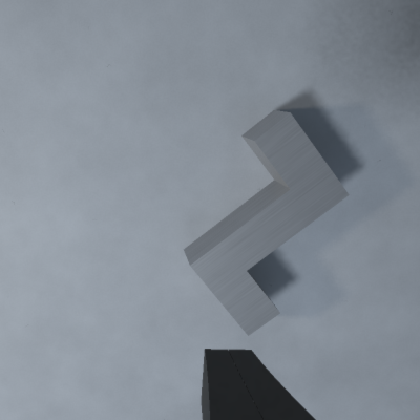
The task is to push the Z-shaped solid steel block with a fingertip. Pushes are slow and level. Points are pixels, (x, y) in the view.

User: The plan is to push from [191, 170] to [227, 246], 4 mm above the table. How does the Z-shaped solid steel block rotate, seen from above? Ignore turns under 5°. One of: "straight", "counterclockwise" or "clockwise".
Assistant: counterclockwise
